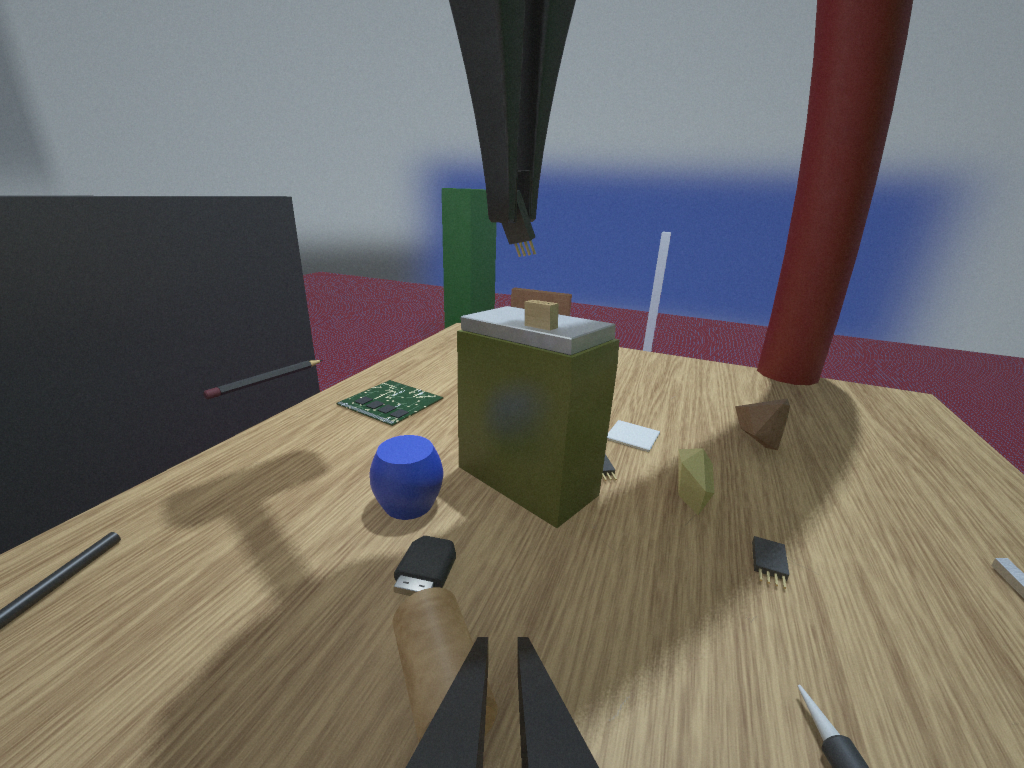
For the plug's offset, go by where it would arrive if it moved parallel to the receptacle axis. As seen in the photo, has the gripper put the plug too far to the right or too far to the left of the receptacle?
It has put it too far to the left.
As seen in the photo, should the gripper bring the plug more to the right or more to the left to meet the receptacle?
It should bring it more to the right.
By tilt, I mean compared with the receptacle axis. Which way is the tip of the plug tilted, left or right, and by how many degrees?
Right, 19 degrees
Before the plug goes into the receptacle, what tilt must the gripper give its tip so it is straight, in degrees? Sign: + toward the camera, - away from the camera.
+9°
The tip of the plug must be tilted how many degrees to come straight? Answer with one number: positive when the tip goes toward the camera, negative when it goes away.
+9°
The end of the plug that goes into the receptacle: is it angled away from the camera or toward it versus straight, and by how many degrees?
Away from the camera, 9°
